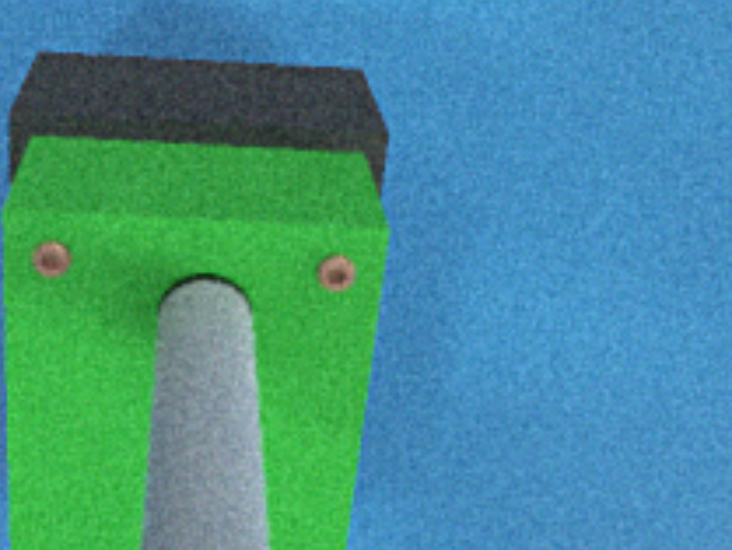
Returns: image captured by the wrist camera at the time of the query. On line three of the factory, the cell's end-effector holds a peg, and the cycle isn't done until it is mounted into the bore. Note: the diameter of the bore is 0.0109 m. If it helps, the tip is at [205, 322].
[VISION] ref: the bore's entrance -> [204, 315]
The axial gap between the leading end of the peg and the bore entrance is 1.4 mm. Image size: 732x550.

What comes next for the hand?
It's lined up and straight, so guide it straight in.
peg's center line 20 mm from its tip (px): [204, 427]
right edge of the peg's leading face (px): [252, 322]
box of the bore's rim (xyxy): [157, 273, 252, 355]
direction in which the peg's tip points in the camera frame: [0.00, -0.41, 0.91]
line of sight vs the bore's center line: 30.2 deg
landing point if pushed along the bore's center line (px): [205, 315]
